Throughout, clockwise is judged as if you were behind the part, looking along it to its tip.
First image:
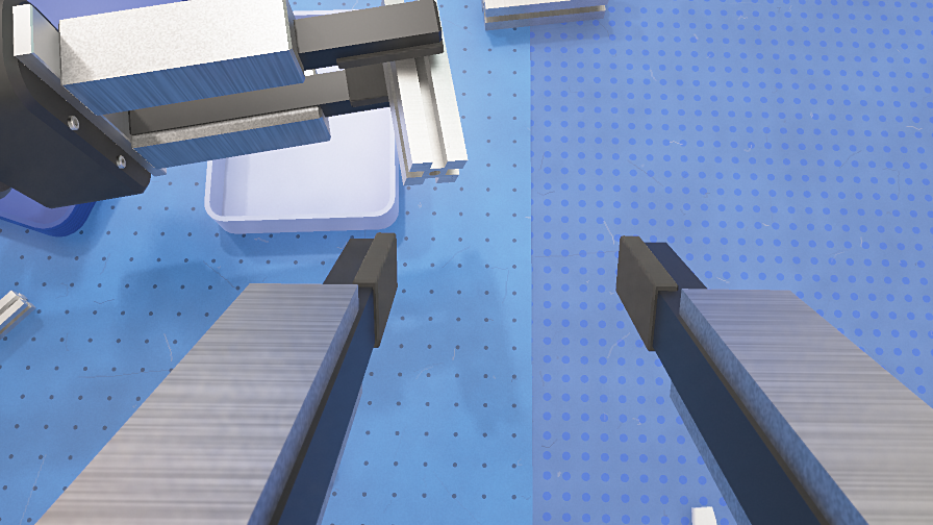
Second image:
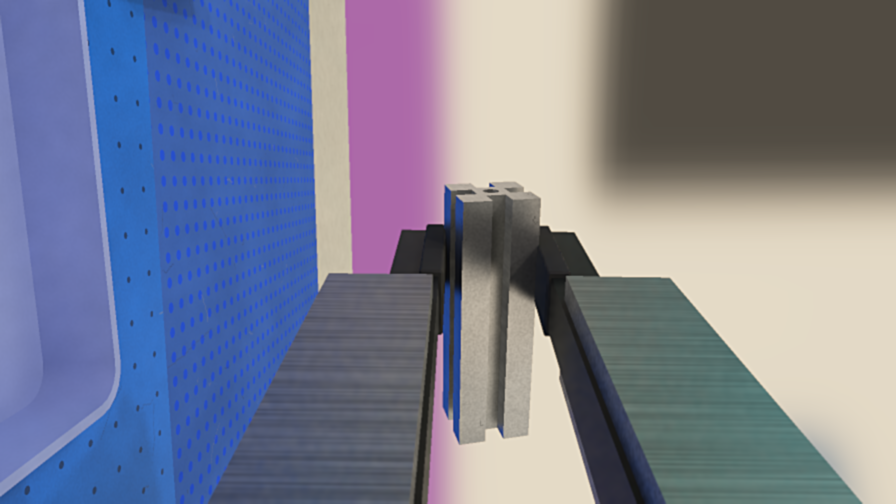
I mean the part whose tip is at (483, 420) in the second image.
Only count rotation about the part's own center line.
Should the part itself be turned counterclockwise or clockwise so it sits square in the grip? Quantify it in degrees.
clockwise, 14°
